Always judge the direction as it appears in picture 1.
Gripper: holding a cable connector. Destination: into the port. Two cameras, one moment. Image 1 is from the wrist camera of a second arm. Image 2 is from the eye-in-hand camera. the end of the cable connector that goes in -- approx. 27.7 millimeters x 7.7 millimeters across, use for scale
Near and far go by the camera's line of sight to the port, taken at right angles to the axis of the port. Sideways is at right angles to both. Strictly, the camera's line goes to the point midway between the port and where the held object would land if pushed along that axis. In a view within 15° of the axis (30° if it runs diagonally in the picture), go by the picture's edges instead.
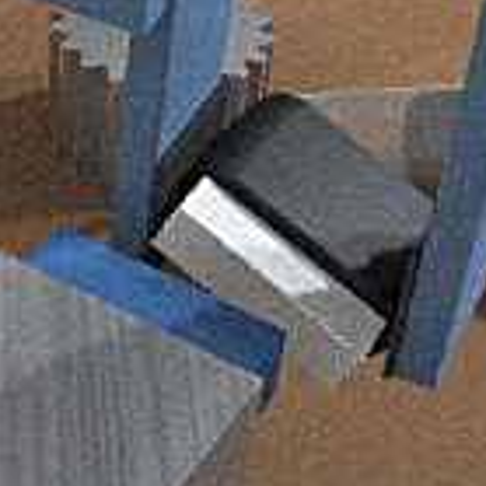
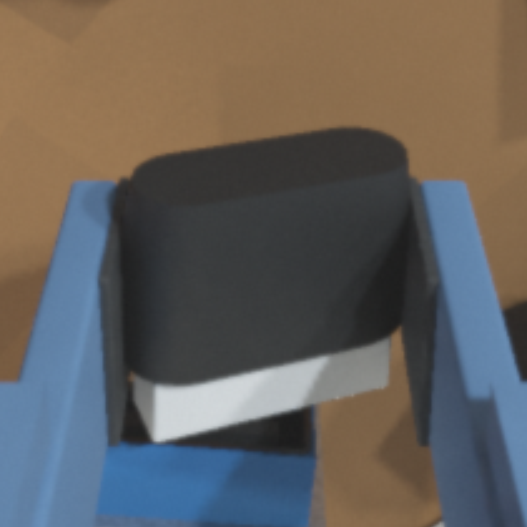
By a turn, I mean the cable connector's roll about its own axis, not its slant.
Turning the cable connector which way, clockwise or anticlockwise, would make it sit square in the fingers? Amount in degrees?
Anticlockwise, 22°

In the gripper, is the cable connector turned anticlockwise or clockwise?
Clockwise
